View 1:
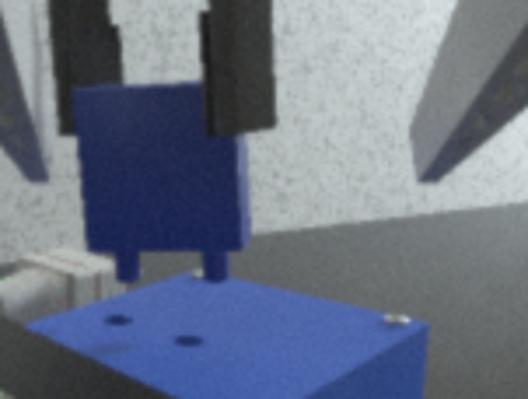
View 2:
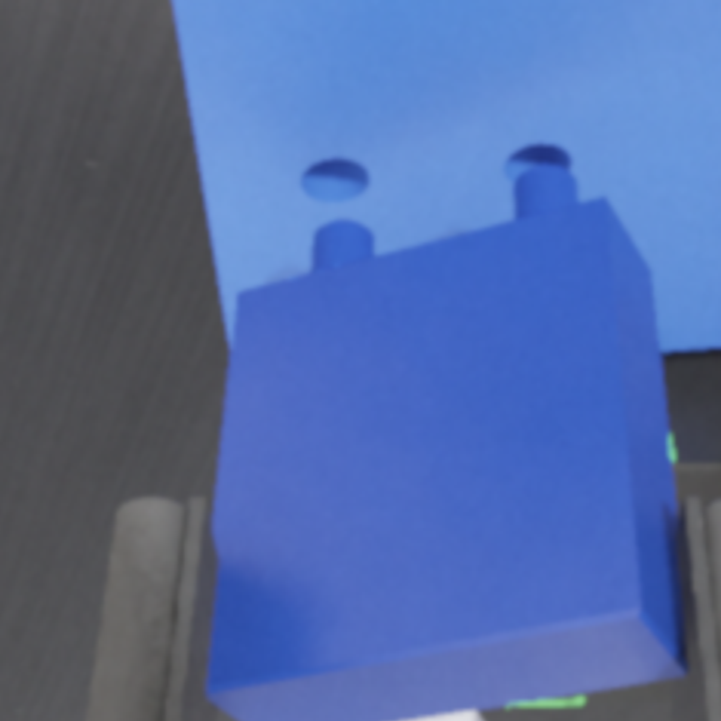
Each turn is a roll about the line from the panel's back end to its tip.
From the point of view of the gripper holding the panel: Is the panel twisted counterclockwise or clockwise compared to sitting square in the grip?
counterclockwise

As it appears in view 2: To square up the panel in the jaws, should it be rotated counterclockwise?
no

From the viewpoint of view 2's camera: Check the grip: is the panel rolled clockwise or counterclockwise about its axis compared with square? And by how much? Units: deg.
24° counterclockwise
